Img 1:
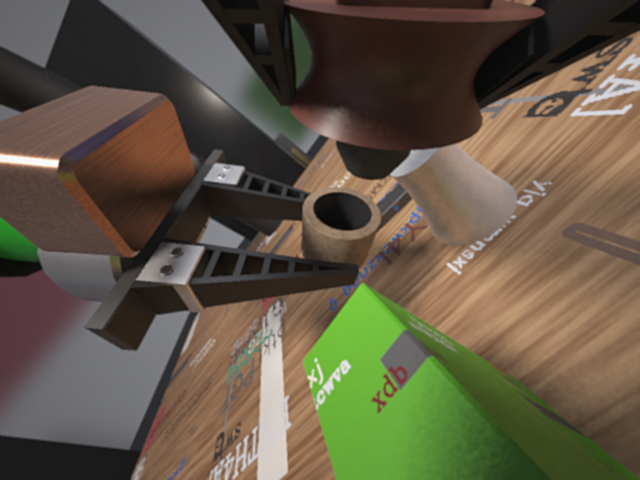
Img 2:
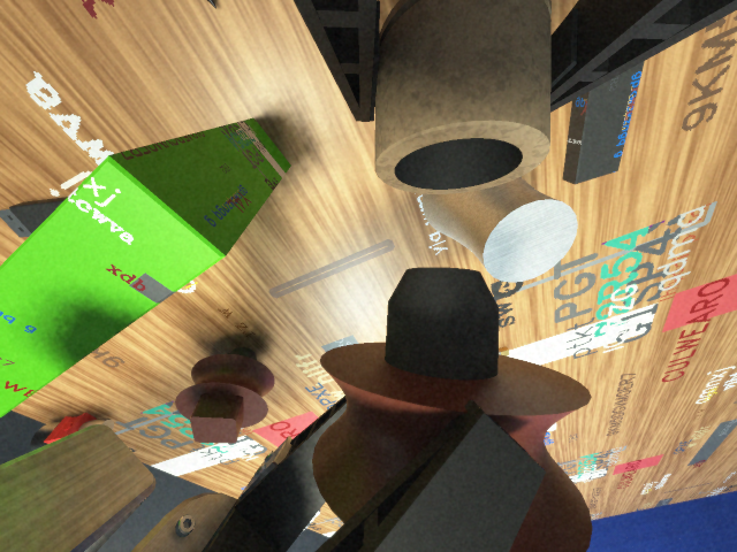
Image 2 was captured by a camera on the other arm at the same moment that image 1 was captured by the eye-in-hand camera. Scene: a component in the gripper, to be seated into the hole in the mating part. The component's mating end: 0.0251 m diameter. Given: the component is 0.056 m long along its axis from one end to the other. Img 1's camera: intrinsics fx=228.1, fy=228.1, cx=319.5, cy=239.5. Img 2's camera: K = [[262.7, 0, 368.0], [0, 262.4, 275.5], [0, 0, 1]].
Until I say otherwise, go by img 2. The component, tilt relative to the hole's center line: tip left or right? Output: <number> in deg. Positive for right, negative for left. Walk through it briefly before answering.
Tip at [441, 271]
30 mm back along its center line: [436, 400]
If it were straight, that would be at [440, 396]
The difference has a component of 3.4 px left
At about 4.44 px/mm, that's 3.4 / 4.44 = 0.8 mm
Its tail end leans asin(0.8 / 30) = 2° that way, so its tip points right
Answer: +2
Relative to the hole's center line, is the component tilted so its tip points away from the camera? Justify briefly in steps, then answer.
Tip at [441, 271]
30 mm back along its center line: [436, 400]
If it were straight, that would be at [440, 396]
The difference has a component of 4.8 px towards the camera
At about 1.86 px/mm, that's 4.8 / 1.86 = 2.6 mm
Its tail end leans asin(2.6 / 30) = 5° that way, so its tip points away from the camera
Answer: Yes
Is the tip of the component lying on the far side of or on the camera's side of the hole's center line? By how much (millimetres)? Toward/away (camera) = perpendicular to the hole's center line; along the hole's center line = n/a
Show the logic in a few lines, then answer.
Img 2: tip at [441, 271], hole at [453, 169]
Img 1: tip at [368, 166], hole at [342, 209]
Let g be the gap along the axis, d the offset away from img 2's camera, and s the offset to the right in img 2
s ≈ -2.4 mm
In img 2 it looks 22.7 mm out along the axis: 0.93 g + 0.37 d + 0.01 s = 22.7
In img 1 it looks 5.9 mm across the axis (right is positive): 0.89 d - 0.46 s = 5.9
Solving: g = 22.3 mm, d = 5.4 mm
Answer: Far side, 5.4 mm
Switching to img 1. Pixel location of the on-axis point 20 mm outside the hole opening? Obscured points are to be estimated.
[351, 169]
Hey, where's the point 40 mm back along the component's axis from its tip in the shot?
[400, 12]
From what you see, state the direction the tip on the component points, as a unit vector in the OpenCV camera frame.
[-0.02, 0.63, 0.78]
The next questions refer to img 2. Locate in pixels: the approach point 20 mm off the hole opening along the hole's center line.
[452, 260]
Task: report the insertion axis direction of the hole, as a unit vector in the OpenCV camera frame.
[0.01, -1.00, 0.01]
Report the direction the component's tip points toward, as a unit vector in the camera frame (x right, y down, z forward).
[0.06, -0.99, 0.08]
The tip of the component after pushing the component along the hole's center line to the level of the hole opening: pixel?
[442, 179]
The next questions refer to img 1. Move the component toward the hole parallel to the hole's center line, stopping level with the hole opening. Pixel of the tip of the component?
[355, 211]
